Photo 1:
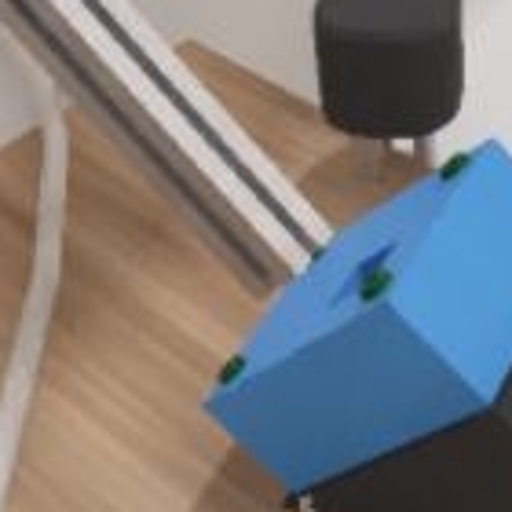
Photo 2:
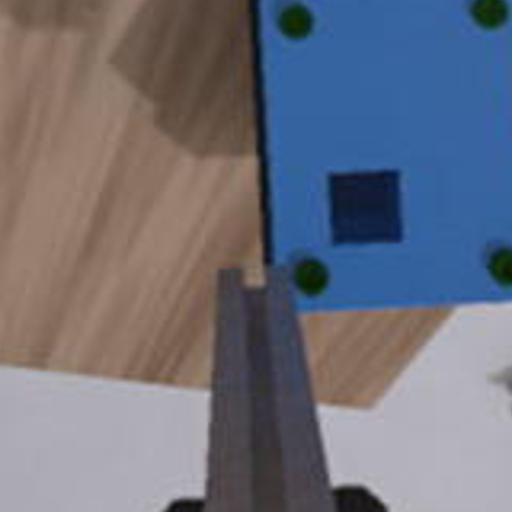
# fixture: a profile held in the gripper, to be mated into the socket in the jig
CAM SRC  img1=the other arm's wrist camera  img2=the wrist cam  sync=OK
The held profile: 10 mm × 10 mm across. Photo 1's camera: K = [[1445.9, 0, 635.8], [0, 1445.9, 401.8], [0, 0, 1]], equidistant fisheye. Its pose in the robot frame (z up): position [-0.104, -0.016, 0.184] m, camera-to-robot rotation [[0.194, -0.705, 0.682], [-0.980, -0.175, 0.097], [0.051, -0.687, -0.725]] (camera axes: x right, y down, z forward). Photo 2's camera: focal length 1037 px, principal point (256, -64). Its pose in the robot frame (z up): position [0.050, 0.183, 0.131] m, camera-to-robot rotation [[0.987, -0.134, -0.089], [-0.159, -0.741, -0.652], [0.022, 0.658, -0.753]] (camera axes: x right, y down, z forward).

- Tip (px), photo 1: (295, 267)
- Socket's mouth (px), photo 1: (362, 274)
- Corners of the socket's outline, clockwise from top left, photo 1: (356, 265), (399, 238), (369, 284), (325, 310)
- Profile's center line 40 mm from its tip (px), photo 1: (98, 49)
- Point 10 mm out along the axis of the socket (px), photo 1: (317, 227)
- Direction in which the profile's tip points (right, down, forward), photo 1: [0.61, 0.70, 0.38]
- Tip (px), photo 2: (255, 302)
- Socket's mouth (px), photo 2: (365, 207)
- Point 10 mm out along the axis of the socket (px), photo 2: (371, 223)
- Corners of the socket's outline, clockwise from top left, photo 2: (327, 173), (399, 169), (403, 242), (331, 245)
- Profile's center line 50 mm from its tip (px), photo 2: (266, 471)
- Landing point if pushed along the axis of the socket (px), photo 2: (257, 278)
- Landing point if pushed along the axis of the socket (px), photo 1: (353, 326)
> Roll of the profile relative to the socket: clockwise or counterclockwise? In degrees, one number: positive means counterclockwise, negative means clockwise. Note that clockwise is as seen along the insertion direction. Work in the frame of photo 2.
1
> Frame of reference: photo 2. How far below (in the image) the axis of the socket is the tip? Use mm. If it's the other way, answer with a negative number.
10.7
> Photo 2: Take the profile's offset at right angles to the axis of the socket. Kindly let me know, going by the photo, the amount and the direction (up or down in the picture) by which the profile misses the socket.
Down, 10.7 mm
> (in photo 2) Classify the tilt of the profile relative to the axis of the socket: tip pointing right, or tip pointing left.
Left
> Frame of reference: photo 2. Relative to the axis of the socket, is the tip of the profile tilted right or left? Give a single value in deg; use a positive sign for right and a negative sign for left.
-3
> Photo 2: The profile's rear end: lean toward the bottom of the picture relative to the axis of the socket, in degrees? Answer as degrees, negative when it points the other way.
0
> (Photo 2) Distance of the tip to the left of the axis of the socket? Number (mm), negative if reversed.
16.3
